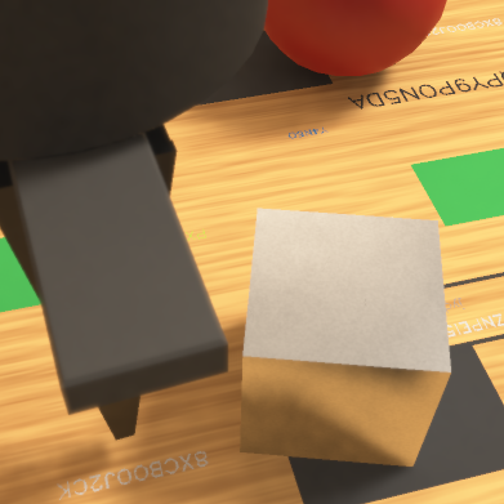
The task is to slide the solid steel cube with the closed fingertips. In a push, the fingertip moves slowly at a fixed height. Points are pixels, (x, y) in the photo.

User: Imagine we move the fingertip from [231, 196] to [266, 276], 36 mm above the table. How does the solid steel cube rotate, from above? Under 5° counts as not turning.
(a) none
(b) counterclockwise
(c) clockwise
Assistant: b
